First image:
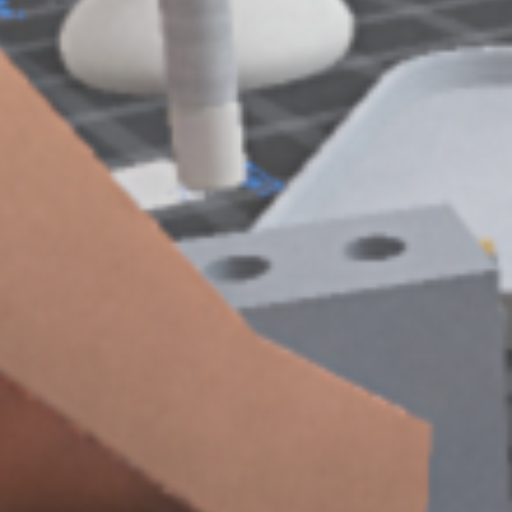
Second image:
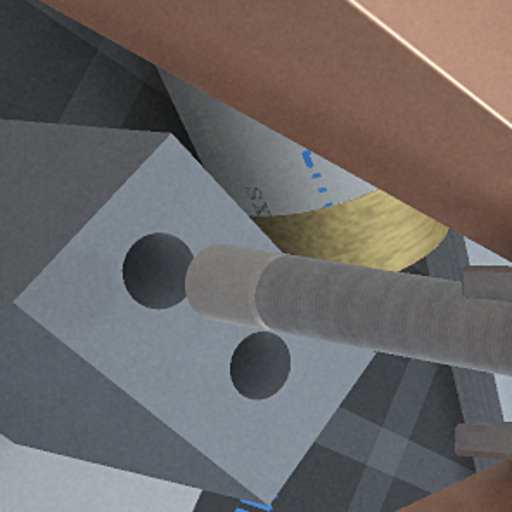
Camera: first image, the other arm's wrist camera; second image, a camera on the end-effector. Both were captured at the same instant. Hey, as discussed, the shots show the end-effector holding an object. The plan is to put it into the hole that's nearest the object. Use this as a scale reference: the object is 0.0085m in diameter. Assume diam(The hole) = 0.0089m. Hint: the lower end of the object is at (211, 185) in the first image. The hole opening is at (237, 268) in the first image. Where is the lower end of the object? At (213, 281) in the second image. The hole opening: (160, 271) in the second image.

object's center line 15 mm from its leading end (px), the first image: (200, 64)
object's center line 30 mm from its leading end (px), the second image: (432, 319)
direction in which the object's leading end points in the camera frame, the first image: [-0.01, 0.84, 0.54]
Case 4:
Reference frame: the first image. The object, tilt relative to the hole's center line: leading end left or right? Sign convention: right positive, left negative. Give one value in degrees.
-3
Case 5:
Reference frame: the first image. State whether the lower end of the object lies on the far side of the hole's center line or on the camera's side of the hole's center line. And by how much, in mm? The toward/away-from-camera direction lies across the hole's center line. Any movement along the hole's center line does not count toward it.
camera's side, 1.7 mm
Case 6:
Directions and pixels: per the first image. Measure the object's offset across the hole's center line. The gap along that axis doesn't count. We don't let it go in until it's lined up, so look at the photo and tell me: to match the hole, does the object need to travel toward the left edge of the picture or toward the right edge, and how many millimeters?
Toward the right edge, 1.8 mm
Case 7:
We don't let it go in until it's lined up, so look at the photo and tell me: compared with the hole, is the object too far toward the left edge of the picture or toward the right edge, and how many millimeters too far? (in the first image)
Toward the left edge, 1.8 mm
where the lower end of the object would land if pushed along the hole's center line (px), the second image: (139, 270)
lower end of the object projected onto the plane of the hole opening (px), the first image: (224, 274)
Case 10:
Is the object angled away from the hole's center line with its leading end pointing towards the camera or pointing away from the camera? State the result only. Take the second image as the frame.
towards
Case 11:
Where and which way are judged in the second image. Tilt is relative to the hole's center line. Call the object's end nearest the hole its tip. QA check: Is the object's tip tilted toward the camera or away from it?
The tip is tilted 3° toward the camera.
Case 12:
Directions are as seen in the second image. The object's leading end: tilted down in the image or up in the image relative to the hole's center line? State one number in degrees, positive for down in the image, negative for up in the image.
-1
